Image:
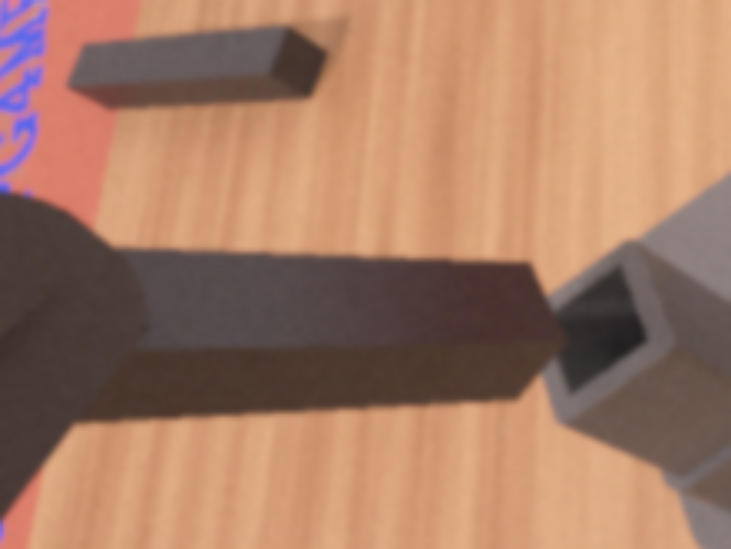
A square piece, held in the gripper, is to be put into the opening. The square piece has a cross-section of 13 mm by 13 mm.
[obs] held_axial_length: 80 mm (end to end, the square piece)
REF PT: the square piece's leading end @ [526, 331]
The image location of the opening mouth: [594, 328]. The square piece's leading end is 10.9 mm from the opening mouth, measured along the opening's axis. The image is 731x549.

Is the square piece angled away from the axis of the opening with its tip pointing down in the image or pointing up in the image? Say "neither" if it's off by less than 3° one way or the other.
Up
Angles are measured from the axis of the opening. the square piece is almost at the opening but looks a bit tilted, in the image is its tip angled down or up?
its tip is angled up.
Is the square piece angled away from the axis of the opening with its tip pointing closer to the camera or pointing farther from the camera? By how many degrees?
5° closer
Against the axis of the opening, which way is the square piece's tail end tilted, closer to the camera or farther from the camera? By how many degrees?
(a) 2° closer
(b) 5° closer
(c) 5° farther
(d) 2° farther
c
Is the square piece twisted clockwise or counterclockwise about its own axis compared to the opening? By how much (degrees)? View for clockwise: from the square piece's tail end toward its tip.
1° clockwise
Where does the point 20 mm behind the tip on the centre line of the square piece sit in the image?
[386, 332]
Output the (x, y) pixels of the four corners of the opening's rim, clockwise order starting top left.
[544, 317], [619, 264], [647, 340], [568, 395]
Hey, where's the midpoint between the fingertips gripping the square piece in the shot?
[6, 321]
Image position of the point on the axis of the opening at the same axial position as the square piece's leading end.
[543, 301]
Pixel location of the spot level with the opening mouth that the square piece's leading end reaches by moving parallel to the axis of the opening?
[578, 358]
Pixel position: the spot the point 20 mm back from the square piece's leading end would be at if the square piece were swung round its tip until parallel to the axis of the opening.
[417, 275]
